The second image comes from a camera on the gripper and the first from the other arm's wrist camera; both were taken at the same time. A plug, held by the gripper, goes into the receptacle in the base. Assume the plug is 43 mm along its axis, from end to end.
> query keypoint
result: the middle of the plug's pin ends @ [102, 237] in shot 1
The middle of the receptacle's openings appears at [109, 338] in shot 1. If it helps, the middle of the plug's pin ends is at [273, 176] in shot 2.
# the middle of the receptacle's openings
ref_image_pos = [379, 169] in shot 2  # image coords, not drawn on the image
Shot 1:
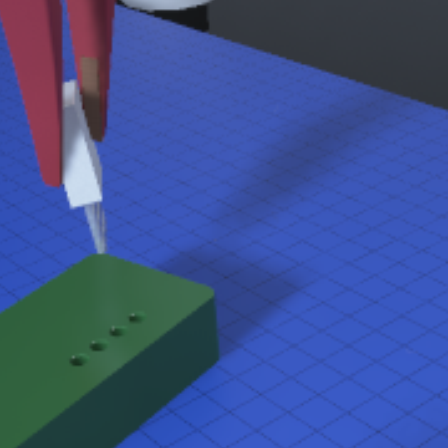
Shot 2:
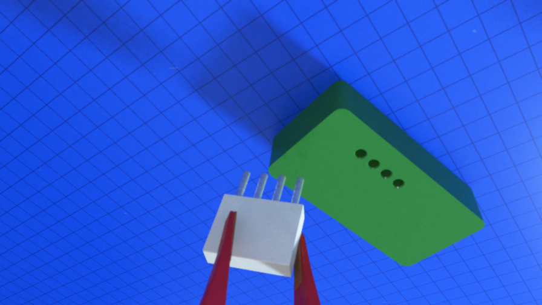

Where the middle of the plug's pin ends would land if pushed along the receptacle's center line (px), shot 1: [105, 256]
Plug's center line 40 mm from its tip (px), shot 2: [248, 257]
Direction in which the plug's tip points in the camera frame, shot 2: [0.23, -0.72, 0.66]

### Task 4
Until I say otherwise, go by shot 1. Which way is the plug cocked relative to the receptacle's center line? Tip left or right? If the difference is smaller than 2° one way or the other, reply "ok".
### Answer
Right

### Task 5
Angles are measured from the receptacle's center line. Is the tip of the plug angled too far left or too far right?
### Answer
Too far right
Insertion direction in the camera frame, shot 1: [0.08, 0.77, 0.64]
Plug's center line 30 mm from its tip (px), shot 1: [73, 140]

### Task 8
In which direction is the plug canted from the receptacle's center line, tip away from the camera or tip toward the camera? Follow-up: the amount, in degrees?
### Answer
Toward, 9°

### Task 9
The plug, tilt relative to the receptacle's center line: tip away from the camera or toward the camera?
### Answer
Toward

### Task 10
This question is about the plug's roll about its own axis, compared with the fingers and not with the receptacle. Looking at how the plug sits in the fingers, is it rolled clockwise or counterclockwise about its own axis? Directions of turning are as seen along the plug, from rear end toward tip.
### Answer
Counterclockwise
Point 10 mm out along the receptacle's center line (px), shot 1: [103, 306]
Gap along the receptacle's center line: 6.6 mm

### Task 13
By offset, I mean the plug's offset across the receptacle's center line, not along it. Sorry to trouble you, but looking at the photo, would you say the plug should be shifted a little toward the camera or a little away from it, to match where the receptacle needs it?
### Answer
toward

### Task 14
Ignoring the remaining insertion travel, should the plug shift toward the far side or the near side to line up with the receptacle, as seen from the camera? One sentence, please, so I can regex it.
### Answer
It should shift toward the near side.

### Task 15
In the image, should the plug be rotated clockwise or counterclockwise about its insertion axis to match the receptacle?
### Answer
clockwise

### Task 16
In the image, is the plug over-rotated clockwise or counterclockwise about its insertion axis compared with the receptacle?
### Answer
counterclockwise
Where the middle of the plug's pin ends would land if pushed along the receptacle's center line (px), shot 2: [274, 166]
